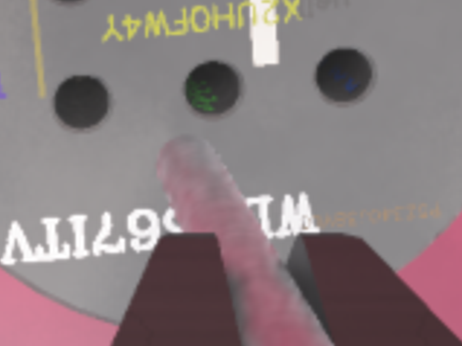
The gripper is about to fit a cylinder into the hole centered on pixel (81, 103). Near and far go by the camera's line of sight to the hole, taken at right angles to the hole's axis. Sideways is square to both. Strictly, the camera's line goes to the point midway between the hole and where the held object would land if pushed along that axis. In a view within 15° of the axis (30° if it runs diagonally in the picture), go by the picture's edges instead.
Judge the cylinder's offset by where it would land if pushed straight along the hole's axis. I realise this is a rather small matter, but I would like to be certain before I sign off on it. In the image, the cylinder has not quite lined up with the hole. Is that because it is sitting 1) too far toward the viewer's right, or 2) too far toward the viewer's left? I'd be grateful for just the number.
1

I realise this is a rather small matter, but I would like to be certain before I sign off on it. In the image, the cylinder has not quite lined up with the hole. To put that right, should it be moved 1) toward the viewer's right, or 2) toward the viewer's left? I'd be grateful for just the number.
2

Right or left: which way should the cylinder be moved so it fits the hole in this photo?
left
